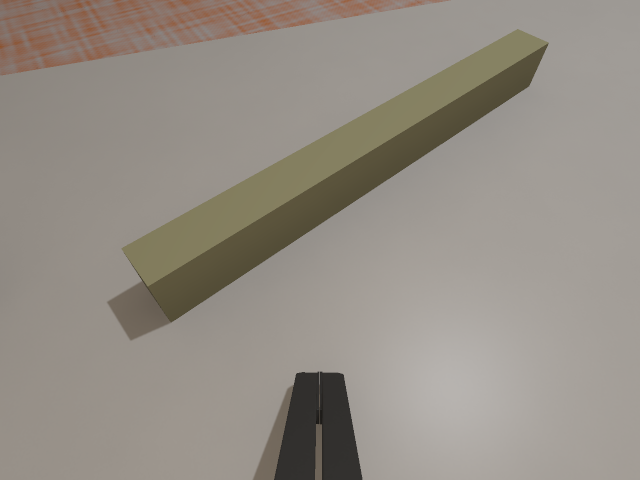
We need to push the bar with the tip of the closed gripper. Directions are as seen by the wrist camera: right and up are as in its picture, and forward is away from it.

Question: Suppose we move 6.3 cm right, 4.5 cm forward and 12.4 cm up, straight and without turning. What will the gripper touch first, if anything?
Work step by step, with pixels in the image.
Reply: Path of the gripper's tip: [319, 377] to [465, 55]
Height above the table: 0.5 cm to 4.3 cm
Nothing is in the way.
Answer: Nothing
